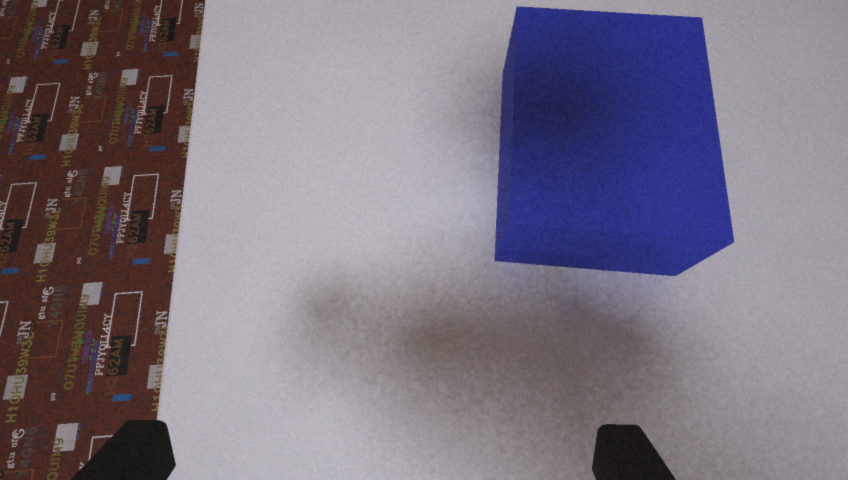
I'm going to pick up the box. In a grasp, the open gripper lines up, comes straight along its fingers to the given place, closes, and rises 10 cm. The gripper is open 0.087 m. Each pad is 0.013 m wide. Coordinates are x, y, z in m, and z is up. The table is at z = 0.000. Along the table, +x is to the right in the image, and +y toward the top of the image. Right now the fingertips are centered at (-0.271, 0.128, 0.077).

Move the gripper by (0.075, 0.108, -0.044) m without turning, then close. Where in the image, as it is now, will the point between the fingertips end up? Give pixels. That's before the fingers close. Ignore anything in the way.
(603, 121)

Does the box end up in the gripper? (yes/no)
yes

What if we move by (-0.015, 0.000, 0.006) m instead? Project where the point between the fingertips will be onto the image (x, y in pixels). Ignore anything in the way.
(300, 449)

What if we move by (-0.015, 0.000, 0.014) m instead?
(286, 452)
